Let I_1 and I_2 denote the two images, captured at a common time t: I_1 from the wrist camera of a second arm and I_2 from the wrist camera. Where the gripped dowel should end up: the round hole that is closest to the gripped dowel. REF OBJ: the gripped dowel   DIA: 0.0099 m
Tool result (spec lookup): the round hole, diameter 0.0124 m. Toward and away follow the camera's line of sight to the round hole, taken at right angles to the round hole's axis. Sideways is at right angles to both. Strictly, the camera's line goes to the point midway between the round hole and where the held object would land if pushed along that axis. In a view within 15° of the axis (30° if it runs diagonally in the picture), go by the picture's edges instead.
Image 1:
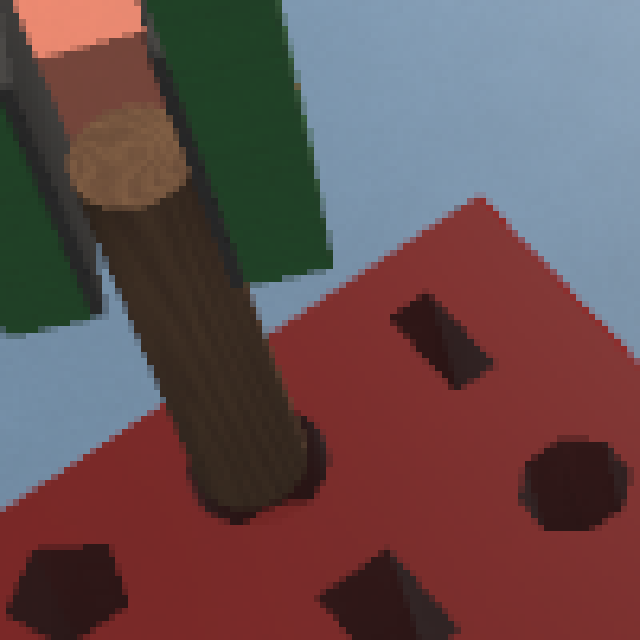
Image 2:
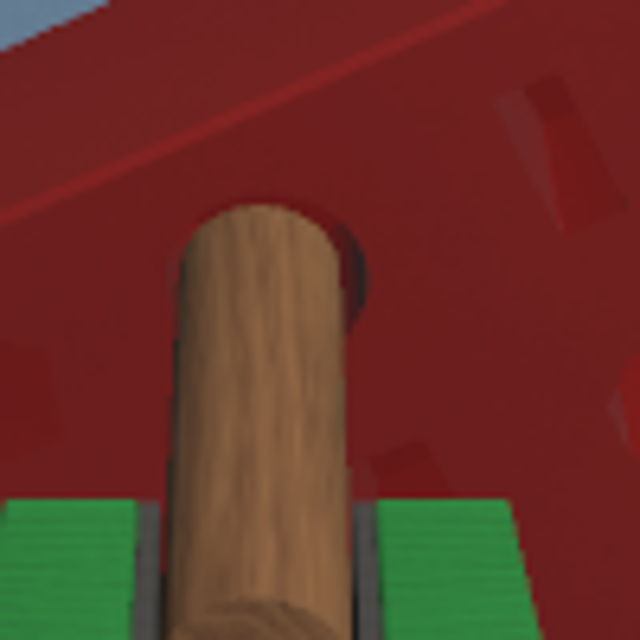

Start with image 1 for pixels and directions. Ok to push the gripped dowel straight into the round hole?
Yes. It's lined up and straight, so push it straight in.
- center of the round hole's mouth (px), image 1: (257, 465)
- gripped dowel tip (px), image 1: (251, 460)
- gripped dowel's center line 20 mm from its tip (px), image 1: (197, 323)
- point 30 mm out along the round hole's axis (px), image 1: (176, 254)
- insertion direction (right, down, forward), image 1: [0.05, 0.43, 0.90]
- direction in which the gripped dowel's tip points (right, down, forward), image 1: [0.06, 0.43, 0.90]
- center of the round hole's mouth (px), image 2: (267, 282)
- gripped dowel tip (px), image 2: (259, 277)
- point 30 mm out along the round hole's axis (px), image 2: (268, 555)
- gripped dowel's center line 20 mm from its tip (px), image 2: (257, 450)
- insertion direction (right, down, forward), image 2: [0.00, -0.34, 0.94]
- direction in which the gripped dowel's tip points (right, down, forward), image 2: [0.01, -0.34, 0.94]
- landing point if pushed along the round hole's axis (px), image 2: (259, 275)
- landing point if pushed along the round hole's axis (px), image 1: (251, 461)

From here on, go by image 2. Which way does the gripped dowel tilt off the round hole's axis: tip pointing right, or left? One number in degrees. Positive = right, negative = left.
0.3
